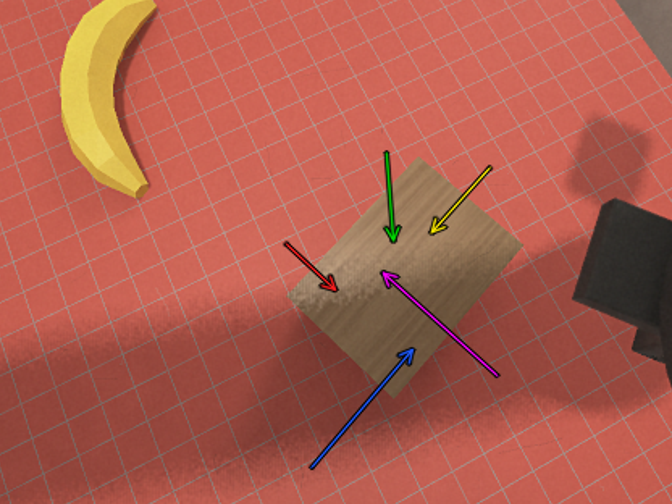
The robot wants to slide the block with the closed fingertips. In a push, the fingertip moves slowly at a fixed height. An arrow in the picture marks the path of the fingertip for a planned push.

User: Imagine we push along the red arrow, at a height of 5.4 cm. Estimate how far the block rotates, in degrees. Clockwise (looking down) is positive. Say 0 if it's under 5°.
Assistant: -19
